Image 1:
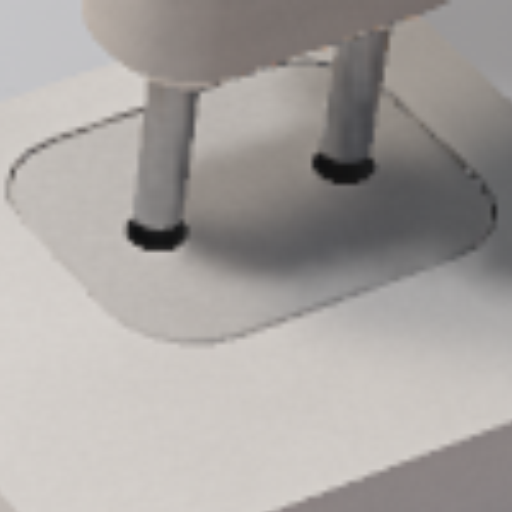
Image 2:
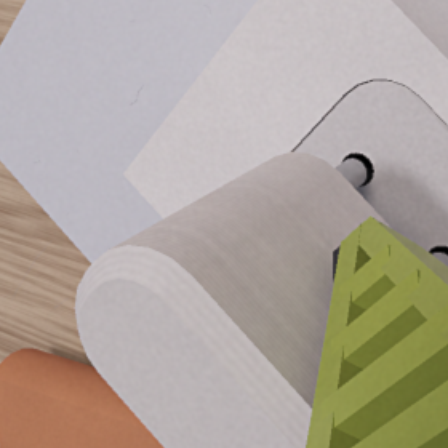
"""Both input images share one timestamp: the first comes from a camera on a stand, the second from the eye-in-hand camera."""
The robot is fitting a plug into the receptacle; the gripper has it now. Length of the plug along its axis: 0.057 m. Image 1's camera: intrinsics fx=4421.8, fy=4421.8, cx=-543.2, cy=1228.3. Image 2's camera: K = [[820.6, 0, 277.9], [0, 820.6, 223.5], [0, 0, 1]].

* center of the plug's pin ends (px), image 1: (251, 184)
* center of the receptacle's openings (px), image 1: (250, 197)
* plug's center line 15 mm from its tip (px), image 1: (272, 38)
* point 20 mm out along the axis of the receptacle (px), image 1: (278, 2)
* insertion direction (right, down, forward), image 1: [0.03, 0.63, 0.78]
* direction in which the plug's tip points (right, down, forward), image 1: [0.03, 0.63, 0.78]
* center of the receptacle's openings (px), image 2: (400, 215)
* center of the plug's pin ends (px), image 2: (397, 218)
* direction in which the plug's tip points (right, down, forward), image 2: [0.44, -0.32, 0.84]
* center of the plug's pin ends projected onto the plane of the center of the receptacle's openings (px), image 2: (400, 215)
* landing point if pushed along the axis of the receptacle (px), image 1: (250, 197)

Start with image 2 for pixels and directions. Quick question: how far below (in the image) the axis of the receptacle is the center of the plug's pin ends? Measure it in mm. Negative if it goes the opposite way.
-0.1

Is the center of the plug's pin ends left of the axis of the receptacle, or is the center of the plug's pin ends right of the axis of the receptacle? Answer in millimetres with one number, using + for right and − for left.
0.1

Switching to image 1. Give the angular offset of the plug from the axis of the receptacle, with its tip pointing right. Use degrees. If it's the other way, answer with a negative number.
0

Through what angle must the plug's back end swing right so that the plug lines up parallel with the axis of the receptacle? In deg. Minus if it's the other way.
0
